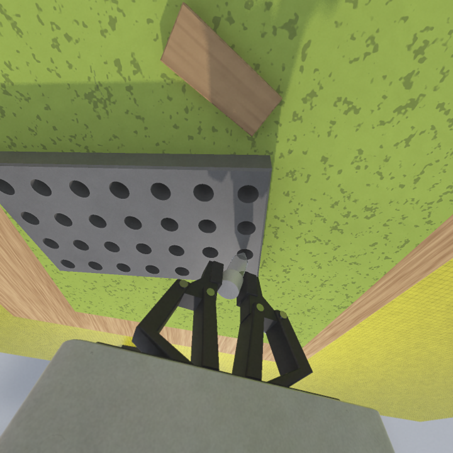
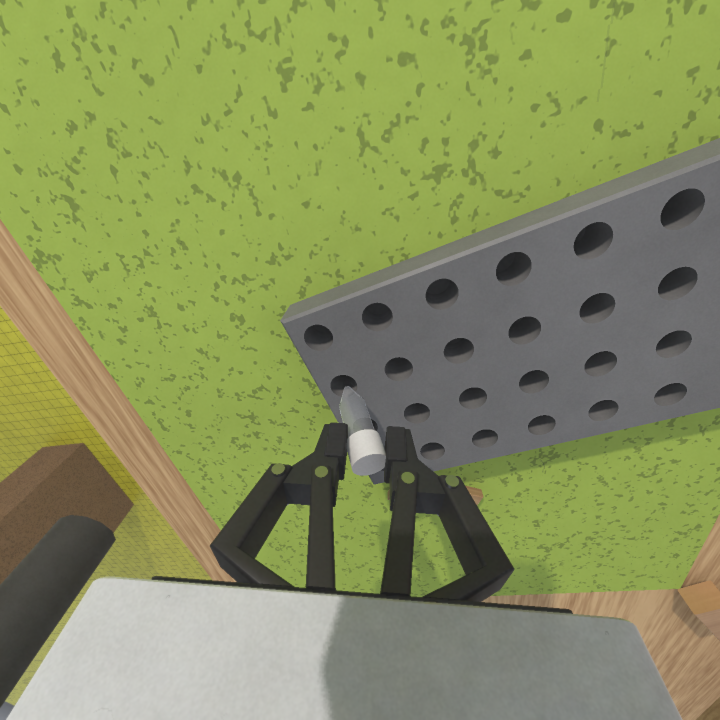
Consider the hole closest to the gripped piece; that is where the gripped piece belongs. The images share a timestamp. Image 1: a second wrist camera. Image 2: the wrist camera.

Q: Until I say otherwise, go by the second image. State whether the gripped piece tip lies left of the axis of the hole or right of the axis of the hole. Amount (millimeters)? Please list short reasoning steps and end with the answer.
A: Tip at (347, 388), hole at (343, 386)
Gap along the axis ≈ 0.7 mm
Pushed straight in, it lands at (347, 387)
Its miss has a component of 3.5 px right
Scale that way ≈ 2.06 px/mm
Offset = 3.5 / 2.06 = 1.7 mm
Answer: Right, 1.7 mm
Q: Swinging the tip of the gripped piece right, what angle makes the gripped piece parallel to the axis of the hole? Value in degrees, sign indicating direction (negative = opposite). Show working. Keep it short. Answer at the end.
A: Tip at (347, 388)
30 mm back along its center line: (362, 438)
If it were straight, that would be at (340, 431)
The difference has a component of 23.1 px right
At about 2.42 px/mm, that's 23.1 / 2.42 = 9.5 mm
Its rear end leans asin(9.5 / 30) = 18° that way, so its tip points left
Answer: 18
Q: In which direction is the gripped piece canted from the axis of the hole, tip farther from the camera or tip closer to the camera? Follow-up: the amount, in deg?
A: Closer, 8°
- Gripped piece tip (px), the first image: (243, 254)
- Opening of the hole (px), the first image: (244, 254)
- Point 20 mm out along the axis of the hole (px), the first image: (244, 275)
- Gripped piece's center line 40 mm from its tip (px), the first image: (228, 287)
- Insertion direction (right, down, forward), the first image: [0.10, -0.65, 0.75]
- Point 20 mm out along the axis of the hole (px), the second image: (339, 413)
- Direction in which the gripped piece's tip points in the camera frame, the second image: [-0.24, -0.64, 0.73]
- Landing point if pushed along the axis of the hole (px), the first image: (243, 253)
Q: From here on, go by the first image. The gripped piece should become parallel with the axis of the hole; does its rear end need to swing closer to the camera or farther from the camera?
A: Farther
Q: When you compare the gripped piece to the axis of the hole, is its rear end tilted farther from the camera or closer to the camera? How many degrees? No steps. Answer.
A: Closer, 16°
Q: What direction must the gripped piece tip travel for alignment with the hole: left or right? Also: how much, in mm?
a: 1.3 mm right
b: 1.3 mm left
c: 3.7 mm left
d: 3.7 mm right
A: a
